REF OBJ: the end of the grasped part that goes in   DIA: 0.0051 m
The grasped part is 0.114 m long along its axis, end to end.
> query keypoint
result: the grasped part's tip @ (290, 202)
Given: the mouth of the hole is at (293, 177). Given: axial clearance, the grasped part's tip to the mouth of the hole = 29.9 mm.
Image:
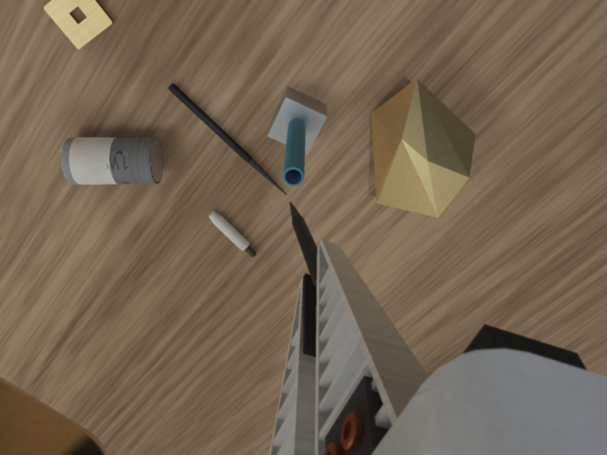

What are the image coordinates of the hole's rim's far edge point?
(292, 184)
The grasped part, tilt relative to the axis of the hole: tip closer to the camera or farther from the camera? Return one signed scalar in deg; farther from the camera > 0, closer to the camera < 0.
17
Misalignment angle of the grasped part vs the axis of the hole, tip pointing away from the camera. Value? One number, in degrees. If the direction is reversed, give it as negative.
17
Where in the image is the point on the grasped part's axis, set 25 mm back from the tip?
(295, 214)
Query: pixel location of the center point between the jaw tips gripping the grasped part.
(318, 264)
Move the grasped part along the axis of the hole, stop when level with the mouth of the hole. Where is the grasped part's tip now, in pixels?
(292, 176)
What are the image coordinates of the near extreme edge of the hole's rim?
(293, 169)
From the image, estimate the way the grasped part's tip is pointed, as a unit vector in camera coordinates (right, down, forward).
[-0.11, -0.25, 0.96]
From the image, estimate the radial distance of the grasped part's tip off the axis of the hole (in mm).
1
